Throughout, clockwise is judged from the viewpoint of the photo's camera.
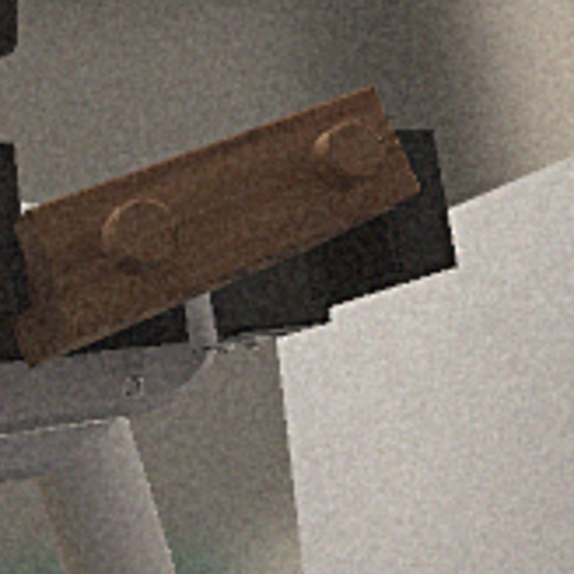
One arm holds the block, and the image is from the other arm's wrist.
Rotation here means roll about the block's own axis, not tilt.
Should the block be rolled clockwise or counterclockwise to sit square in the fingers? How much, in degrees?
Clockwise, 16°

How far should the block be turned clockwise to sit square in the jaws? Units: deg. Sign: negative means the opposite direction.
16
